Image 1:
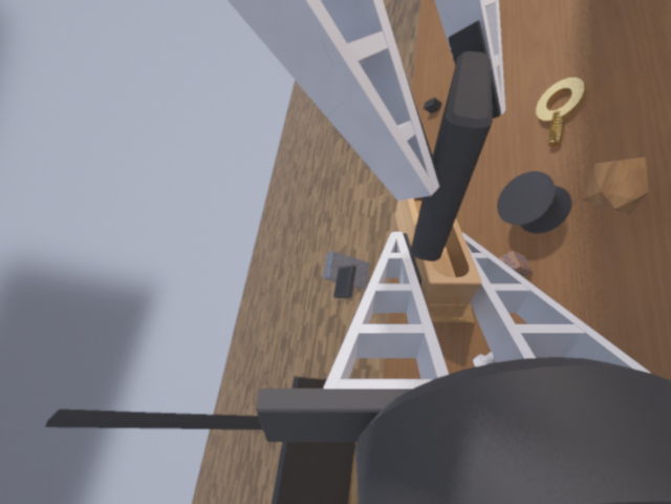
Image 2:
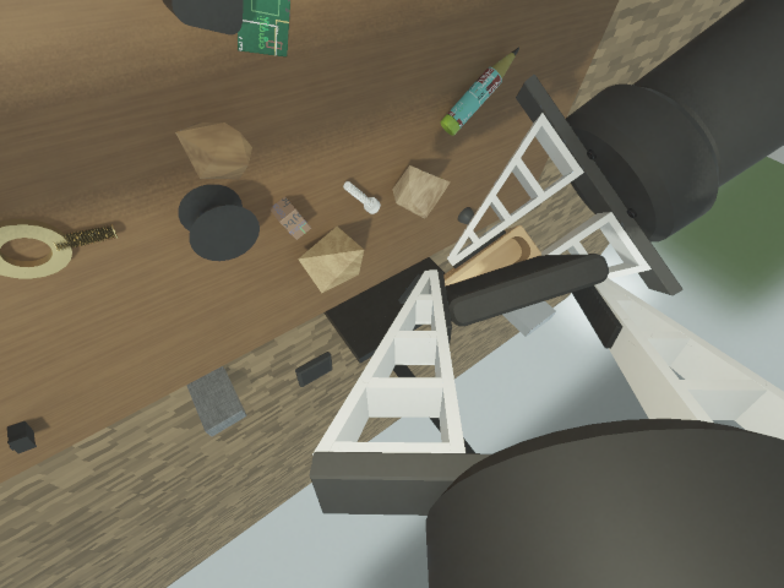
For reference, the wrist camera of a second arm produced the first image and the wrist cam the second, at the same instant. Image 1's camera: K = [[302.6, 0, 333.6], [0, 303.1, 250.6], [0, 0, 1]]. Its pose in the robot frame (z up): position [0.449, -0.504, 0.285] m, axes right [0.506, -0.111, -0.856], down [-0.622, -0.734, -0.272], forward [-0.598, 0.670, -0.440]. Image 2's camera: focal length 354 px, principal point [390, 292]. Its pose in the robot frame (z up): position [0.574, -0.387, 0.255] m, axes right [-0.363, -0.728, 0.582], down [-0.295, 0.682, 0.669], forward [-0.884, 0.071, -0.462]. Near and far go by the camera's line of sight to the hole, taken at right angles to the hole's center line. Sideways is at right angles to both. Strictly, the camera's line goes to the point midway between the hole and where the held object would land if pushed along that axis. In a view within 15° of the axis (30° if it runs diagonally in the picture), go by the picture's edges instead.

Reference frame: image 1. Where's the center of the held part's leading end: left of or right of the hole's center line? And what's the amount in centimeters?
0.23 cm left

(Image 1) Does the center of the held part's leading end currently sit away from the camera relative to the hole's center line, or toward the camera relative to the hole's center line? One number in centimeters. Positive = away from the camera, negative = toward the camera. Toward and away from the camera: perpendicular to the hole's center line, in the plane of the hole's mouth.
-0.43

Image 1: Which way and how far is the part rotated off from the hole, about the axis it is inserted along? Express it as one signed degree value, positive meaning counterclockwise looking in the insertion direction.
-19°

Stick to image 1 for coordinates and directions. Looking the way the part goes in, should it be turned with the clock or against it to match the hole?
Against it

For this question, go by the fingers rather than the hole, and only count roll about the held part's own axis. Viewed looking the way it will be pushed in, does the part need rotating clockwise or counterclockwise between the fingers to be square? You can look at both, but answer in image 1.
clockwise

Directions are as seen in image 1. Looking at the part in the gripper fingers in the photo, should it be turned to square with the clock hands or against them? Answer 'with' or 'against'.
with
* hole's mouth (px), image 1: [435, 221]
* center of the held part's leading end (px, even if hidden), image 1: [432, 211]
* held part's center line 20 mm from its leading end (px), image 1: [446, 168]
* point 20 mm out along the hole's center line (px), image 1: [448, 182]
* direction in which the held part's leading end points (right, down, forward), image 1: [0.01, 0.68, 0.73]
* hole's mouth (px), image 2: [478, 278]
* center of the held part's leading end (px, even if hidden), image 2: [491, 281]
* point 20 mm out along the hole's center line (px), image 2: [488, 280]
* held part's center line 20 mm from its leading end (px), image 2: [504, 284]
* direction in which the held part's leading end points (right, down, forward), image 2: [0.02, -0.09, 1.00]
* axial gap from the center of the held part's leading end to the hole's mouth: 0.79 cm
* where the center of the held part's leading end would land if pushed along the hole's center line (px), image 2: [487, 281]
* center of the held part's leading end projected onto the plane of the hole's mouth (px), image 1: [428, 226]
